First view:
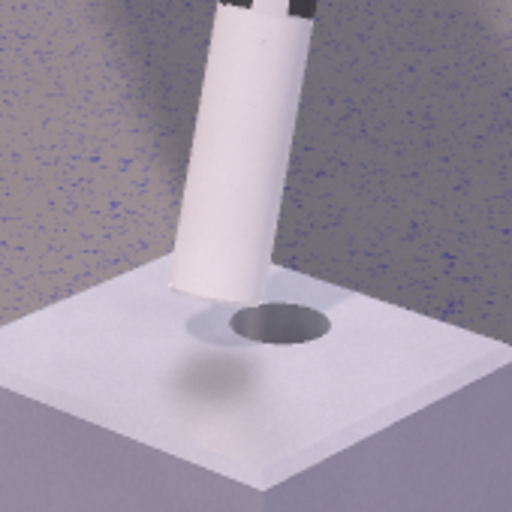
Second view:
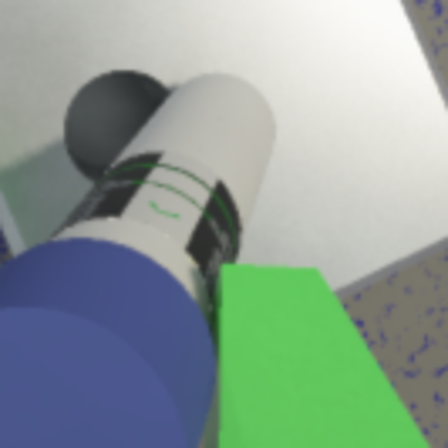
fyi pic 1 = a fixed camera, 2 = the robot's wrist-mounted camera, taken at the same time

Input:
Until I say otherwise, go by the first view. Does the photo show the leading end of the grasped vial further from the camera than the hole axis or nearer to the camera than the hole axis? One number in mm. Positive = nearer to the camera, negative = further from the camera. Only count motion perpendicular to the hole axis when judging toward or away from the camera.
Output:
6

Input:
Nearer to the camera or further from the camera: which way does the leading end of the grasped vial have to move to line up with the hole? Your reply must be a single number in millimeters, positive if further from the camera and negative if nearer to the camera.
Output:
6

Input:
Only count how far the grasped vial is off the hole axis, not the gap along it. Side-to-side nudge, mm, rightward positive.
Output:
11 mm

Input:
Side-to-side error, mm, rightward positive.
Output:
-11 mm

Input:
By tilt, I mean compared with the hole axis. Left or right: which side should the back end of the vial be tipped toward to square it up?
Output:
Left

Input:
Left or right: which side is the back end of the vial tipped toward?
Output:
Right

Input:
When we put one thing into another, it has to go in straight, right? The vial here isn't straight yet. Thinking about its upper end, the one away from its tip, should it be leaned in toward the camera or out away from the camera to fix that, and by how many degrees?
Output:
In toward the camera, 15 degrees.

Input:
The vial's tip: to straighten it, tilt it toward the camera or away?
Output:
Away, by 15°.
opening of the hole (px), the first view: x=280, y=323
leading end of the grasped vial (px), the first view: x=214, y=297
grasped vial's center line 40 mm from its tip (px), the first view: x=258, y=51
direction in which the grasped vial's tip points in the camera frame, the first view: [-0.17, 0.98, 0.09]
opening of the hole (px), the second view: x=124, y=129
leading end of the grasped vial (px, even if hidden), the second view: x=218, y=128
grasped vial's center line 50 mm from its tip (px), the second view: x=155, y=240
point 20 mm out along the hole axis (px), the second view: x=135, y=137
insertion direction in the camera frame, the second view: [-0.14, 0.09, 0.99]
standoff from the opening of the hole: 7 mm
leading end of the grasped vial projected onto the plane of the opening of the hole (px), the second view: x=211, y=126
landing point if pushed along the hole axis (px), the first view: x=214, y=336
